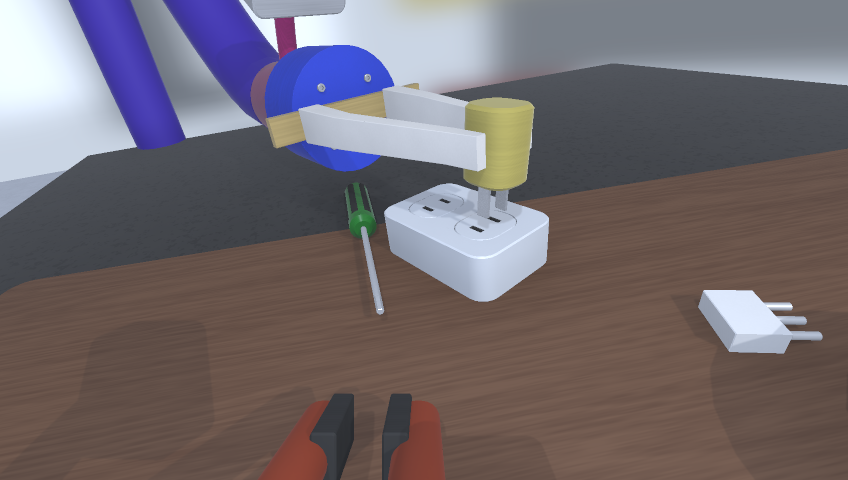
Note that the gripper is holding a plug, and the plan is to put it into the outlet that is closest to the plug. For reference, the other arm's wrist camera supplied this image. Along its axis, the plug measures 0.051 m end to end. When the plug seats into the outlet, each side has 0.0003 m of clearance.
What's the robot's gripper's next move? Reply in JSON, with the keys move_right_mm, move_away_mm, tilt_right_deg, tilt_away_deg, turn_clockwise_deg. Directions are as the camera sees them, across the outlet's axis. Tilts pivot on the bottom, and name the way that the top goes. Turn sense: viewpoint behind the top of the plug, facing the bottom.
{"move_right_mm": -3.3, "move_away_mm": 2.7, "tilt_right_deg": -4, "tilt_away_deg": -2, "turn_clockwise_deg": 0}
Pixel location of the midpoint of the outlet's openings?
(485, 224)
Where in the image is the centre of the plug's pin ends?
(492, 212)
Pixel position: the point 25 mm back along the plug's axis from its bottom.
(495, 162)
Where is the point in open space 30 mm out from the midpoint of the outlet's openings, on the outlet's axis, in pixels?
(483, 166)
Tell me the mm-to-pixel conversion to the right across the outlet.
2.0
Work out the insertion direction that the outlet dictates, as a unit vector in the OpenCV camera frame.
[0.10, 0.86, 0.50]
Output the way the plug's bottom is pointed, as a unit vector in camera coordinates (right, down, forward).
[0.02, 0.88, 0.48]
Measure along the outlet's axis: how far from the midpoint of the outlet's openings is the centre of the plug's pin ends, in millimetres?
7.6 mm
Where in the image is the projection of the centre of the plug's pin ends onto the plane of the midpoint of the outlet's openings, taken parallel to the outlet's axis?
(492, 226)
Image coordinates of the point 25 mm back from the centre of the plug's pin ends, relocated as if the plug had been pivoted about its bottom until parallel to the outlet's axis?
(491, 163)
